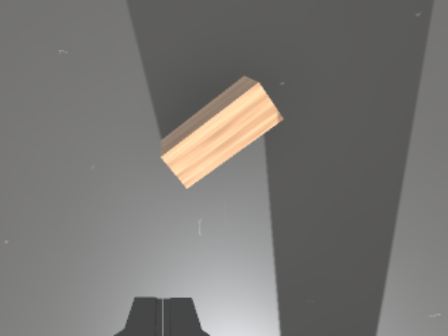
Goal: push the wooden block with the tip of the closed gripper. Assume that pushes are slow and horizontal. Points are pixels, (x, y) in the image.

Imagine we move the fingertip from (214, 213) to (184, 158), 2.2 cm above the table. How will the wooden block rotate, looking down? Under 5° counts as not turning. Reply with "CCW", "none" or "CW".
CW

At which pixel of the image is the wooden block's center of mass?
(216, 130)

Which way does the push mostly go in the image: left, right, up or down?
up
